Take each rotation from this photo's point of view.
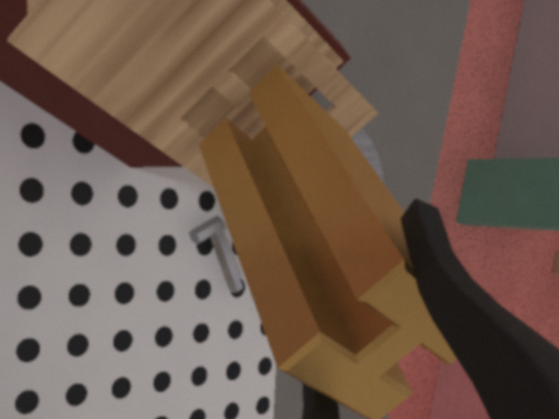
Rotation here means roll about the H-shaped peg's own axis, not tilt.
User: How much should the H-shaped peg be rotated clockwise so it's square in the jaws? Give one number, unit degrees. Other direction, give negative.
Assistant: -21
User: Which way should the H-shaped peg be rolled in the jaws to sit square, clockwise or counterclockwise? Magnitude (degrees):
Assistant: counterclockwise, 21°
